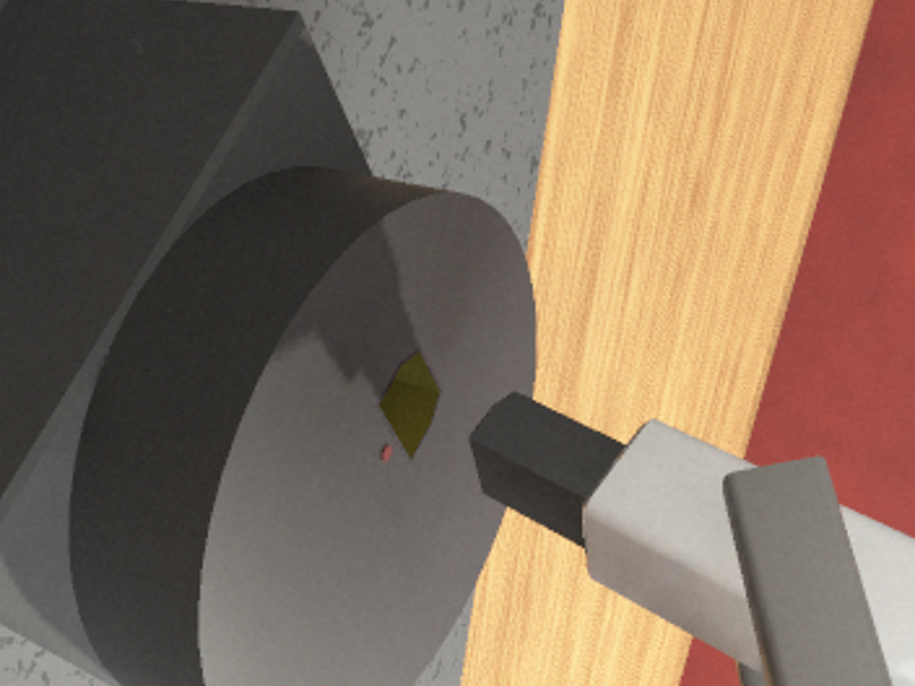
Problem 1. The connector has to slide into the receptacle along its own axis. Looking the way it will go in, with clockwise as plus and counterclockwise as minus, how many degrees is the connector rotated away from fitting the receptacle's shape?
+4.6°

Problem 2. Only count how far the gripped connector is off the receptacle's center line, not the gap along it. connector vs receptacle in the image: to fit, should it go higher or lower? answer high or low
high

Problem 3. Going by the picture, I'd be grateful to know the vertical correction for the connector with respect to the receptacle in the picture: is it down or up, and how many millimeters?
Up, 1.2 mm

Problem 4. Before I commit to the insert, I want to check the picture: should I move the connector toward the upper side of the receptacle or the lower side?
Move it toward the upper side in the picture.

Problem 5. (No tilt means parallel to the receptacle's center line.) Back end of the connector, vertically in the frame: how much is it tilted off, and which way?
8.8°, down
